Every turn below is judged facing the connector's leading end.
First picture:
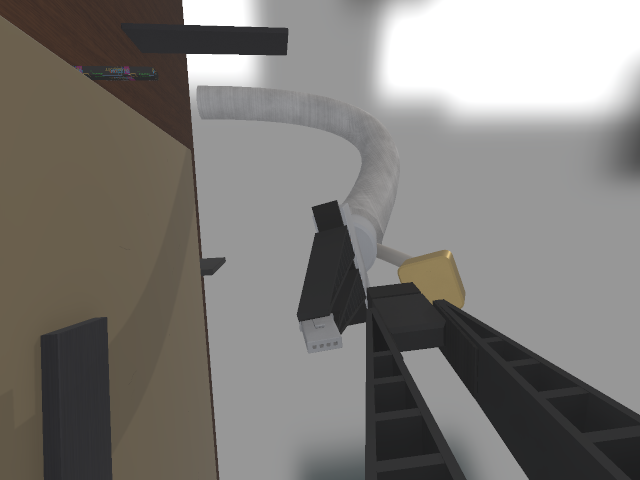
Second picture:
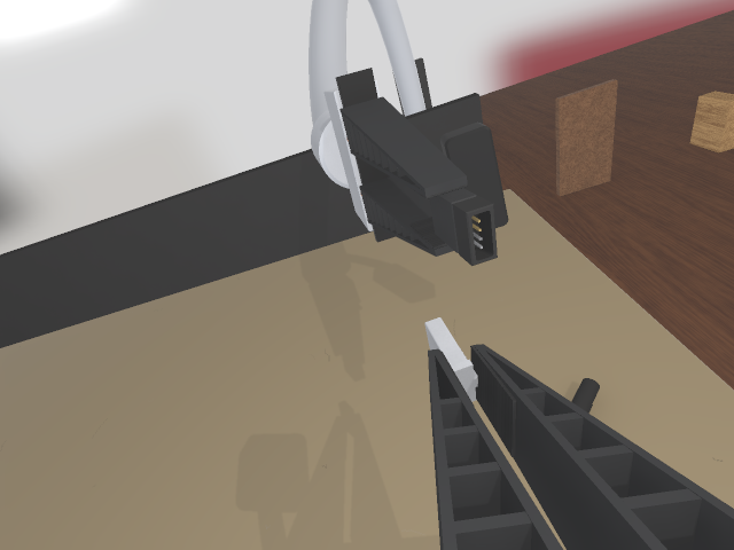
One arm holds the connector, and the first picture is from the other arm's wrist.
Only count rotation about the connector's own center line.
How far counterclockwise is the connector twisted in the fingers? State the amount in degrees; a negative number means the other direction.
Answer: -11
